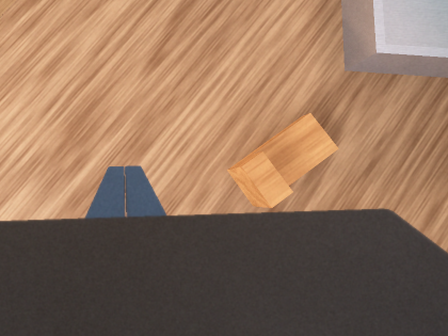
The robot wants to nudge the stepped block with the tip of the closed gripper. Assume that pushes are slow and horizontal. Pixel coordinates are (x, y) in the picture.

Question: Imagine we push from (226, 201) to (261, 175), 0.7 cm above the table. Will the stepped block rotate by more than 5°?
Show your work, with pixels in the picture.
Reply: In the picture, it goes mostly right.
The center of mass is at (277, 164). Projected to the push's height, it's at (273, 165).
The push's line passes through the center of mass.
Pushing right, through the center of mass, slides it with almost no turn.
Answer: No.
